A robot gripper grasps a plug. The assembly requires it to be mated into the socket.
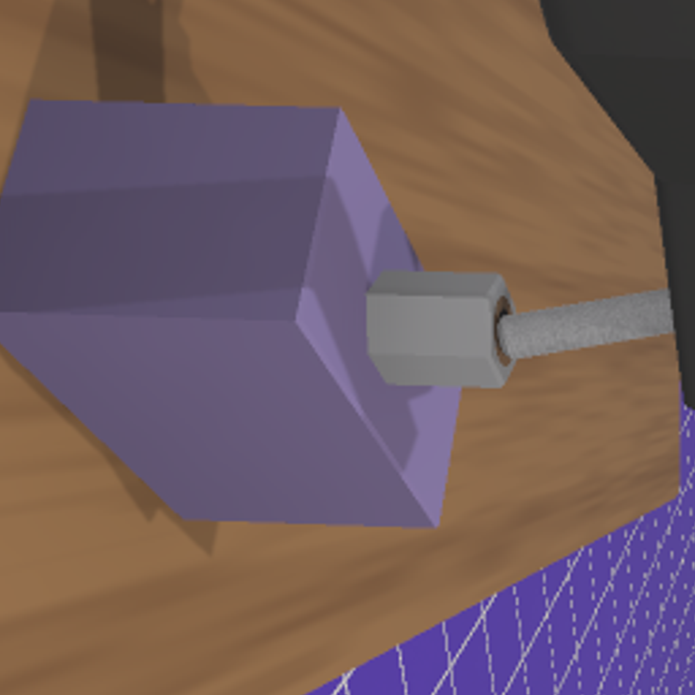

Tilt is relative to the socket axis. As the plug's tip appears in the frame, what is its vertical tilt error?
Tip tilted down

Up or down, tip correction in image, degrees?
Up 11°

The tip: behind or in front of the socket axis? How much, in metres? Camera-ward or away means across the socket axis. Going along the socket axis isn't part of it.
in front, 0.0023 m

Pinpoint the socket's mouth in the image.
(504, 331)

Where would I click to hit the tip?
(502, 338)

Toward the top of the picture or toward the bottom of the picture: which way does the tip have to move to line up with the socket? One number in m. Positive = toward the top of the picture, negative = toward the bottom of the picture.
0.0007

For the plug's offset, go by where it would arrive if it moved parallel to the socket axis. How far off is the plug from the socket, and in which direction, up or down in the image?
0.7 mm down

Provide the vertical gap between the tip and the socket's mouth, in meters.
0.0004 m

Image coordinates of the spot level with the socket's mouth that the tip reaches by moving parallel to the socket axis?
(497, 338)

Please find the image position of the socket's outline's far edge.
(510, 331)

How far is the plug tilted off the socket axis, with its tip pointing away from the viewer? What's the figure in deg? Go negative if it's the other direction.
-5

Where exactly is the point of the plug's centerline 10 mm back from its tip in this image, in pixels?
(607, 321)
